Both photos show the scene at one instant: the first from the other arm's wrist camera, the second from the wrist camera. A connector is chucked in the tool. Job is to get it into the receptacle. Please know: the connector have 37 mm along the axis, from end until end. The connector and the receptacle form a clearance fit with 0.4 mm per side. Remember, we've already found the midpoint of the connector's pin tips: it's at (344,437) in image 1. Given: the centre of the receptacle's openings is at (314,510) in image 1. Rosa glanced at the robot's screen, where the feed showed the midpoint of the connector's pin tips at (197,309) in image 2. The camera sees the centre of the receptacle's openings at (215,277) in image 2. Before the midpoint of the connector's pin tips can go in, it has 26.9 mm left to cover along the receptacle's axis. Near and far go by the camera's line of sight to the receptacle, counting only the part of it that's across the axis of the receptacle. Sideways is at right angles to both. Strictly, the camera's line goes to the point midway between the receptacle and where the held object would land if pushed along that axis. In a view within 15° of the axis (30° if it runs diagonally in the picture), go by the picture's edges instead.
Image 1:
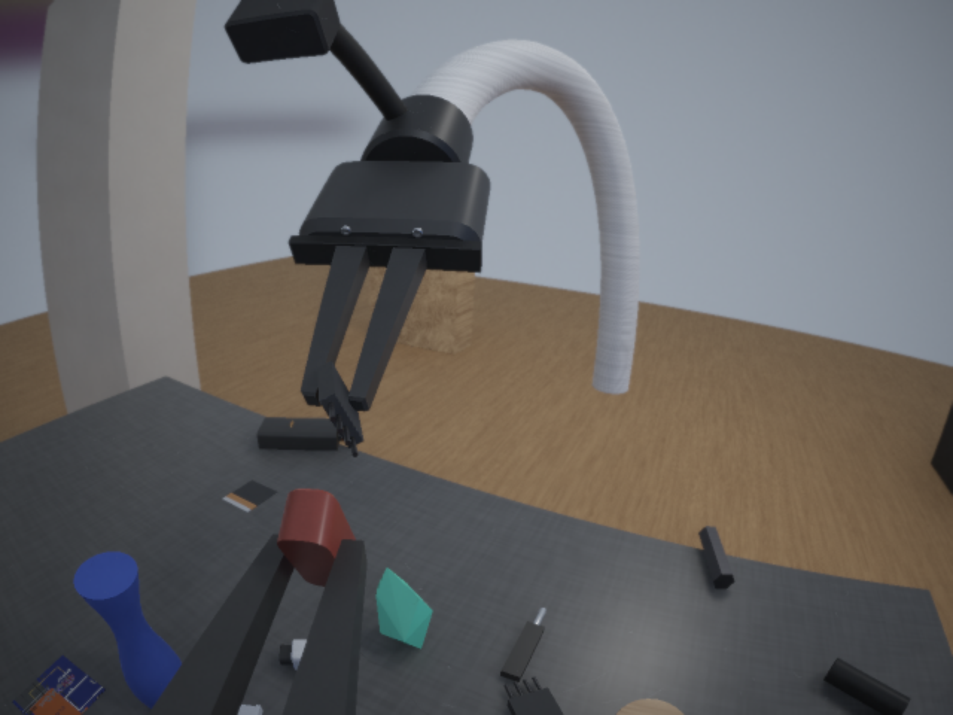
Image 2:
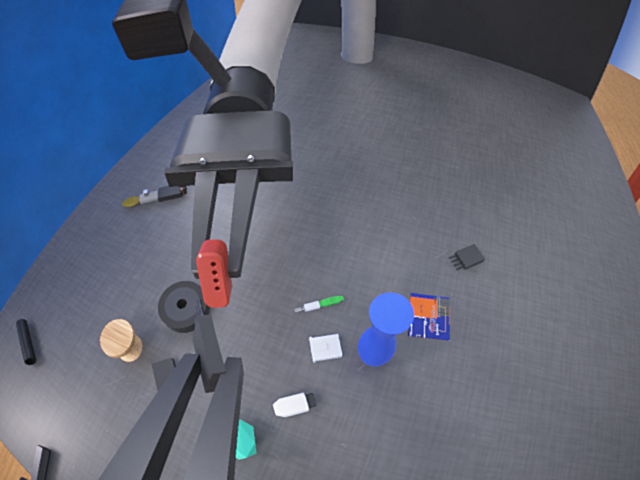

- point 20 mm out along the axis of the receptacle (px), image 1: (326,454)
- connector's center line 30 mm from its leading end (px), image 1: (338,395)
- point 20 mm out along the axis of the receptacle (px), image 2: (208,299)
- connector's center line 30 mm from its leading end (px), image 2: (210,367)
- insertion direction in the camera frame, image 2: [-0.10, -0.45, 0.89]
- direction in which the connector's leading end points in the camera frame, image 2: [-0.38, -0.71, 0.60]
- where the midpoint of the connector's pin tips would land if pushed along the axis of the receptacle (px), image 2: (207,277)
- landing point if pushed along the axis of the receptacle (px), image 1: (330,512)

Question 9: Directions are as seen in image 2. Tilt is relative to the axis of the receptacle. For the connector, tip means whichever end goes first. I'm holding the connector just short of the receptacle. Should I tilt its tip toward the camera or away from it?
Away from the camera.

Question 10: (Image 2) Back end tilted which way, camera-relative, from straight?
Away from the camera.

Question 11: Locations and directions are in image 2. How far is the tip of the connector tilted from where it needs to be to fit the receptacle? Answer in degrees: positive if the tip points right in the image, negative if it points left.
-24°

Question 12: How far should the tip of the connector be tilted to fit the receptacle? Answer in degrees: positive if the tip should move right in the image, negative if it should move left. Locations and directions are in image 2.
+24°

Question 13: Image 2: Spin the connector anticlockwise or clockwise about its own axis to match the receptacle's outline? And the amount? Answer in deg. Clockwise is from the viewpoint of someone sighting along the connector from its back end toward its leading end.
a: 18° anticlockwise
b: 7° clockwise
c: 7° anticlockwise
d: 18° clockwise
a

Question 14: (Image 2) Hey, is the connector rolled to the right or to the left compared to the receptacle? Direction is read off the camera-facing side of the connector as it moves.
right

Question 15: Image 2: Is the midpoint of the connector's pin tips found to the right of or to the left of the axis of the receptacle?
left

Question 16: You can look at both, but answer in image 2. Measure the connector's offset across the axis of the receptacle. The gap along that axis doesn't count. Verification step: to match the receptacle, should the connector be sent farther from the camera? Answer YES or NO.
NO

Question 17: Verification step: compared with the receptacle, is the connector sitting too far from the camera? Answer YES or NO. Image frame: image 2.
YES

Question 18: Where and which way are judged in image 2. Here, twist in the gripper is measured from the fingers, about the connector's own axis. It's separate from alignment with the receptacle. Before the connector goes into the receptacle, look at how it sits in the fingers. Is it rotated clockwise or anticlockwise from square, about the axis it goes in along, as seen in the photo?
It's rotated clockwise from square.

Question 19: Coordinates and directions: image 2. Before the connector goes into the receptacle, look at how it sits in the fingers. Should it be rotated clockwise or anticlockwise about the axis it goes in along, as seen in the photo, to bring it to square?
It should be rotated anticlockwise.
